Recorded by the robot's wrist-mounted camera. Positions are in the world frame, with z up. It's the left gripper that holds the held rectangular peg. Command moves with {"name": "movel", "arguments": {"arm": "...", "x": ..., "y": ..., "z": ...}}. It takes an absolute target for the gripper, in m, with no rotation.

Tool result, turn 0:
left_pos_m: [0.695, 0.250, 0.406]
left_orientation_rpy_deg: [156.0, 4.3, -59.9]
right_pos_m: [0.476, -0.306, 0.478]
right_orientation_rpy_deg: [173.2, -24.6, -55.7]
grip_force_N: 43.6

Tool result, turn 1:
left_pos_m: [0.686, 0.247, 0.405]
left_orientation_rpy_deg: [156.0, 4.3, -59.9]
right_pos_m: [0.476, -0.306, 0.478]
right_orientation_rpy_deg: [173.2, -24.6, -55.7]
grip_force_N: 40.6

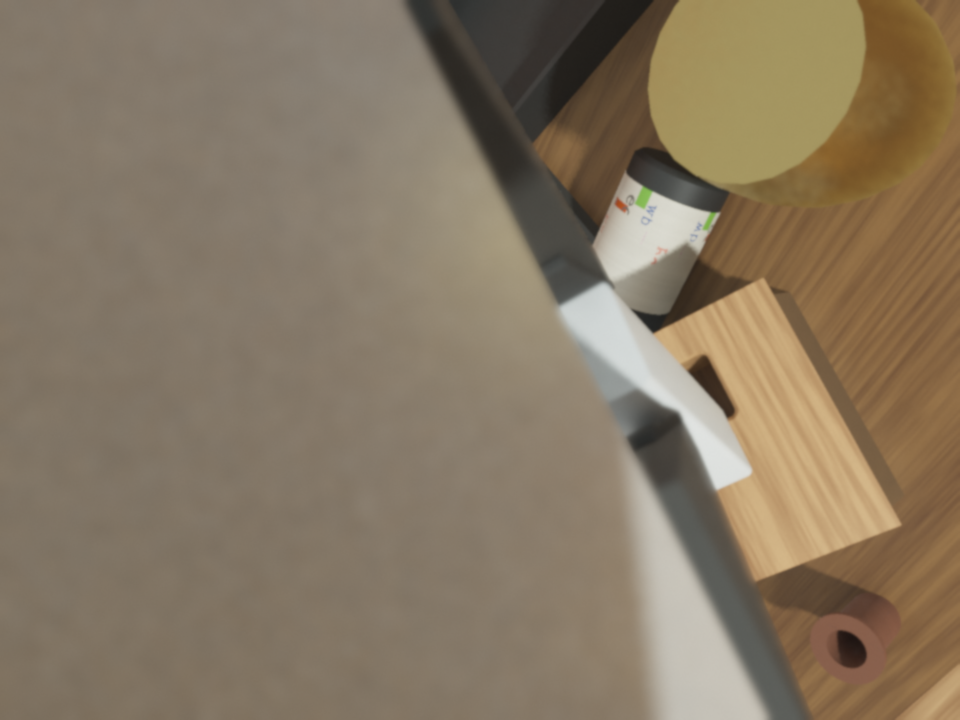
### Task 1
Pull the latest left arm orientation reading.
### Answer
[156.0, 4.3, -59.9]

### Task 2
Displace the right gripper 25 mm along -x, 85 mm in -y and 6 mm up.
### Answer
{"name": "movel", "arguments": {"arm": "right", "x": 0.451, "y": -0.391, "z": 0.484}}

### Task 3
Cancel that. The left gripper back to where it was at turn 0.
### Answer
{"name": "movel", "arguments": {"arm": "left", "x": 0.695, "y": 0.250, "z": 0.406}}
